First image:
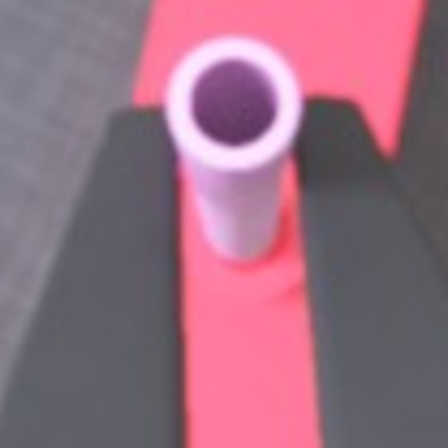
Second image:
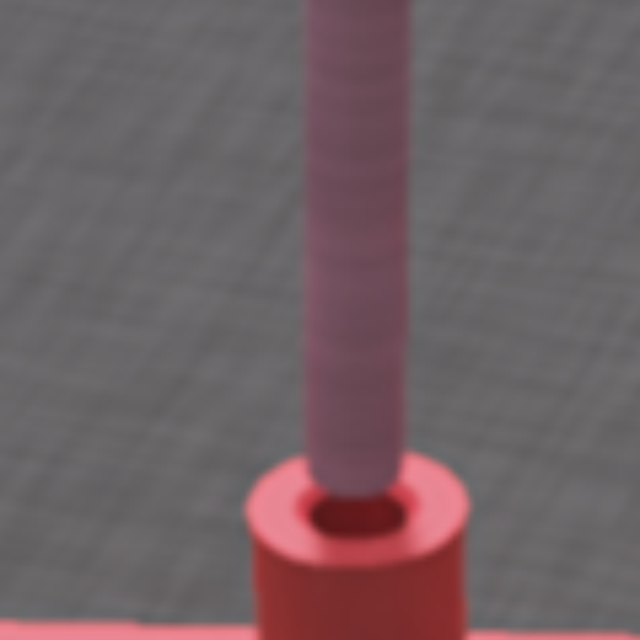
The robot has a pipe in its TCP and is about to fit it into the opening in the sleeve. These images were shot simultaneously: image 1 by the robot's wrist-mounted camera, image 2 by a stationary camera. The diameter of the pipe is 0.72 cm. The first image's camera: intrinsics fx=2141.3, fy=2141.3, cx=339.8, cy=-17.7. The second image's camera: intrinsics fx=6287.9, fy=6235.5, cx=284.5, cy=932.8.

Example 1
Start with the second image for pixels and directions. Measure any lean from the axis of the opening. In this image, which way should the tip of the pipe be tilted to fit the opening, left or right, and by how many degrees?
Right, 2.1 degrees
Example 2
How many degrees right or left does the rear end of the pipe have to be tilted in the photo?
2.1° left.
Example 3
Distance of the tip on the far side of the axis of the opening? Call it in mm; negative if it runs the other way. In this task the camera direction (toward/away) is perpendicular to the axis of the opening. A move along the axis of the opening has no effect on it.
0.7
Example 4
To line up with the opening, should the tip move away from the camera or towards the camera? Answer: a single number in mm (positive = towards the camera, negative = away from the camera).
0.7
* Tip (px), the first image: (241, 227)
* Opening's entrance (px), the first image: (248, 228)
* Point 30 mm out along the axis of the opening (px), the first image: (242, 218)
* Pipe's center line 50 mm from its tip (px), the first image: (239, 188)
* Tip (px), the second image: (354, 467)
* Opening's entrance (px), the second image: (357, 506)
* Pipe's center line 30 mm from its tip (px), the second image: (357, 99)
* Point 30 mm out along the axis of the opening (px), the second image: (344, 138)
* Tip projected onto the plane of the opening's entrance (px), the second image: (355, 501)
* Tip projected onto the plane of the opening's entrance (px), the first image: (242, 228)
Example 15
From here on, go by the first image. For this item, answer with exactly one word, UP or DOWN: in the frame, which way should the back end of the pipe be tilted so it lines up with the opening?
DOWN
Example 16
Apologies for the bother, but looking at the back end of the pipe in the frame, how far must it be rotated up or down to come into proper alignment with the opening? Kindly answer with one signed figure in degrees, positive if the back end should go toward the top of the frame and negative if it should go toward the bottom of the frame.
-2.0°
